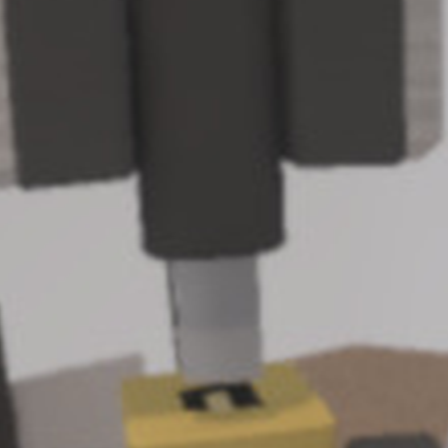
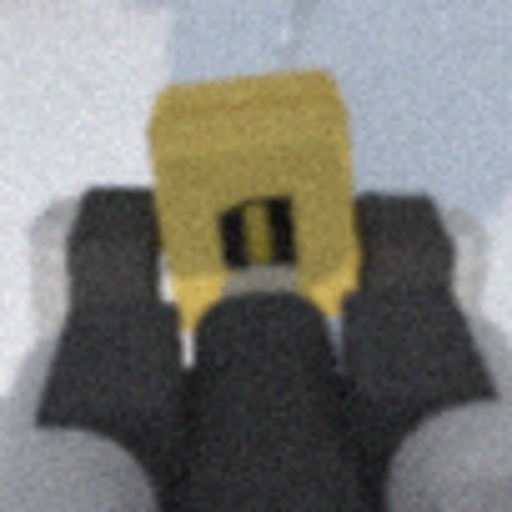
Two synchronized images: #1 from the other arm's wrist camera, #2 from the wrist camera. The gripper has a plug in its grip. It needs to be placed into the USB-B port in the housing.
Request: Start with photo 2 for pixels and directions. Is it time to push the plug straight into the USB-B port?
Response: No. Turn the plug 4° anticlockwise, as seen from its tail end. Move the plug 5.3 mm toward the viewer. Then guide it straight in.
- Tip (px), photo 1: (219, 370)
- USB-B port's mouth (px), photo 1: (219, 396)
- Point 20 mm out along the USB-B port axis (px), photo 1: (207, 201)
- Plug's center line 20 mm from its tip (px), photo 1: (207, 159)
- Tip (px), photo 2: (259, 302)
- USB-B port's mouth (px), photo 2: (257, 237)
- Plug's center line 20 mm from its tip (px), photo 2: (265, 398)
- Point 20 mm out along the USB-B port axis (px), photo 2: (262, 320)
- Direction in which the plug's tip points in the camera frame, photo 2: [-0.07, -0.45, 0.89]
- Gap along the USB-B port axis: 4.5 mm
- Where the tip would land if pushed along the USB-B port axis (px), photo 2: (258, 284)
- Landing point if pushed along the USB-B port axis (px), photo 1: (222, 414)
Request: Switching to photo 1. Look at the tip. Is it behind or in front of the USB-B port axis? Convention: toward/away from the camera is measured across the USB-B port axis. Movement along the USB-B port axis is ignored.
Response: In front
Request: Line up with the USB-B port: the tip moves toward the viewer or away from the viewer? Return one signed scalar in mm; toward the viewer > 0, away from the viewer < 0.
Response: -5.3
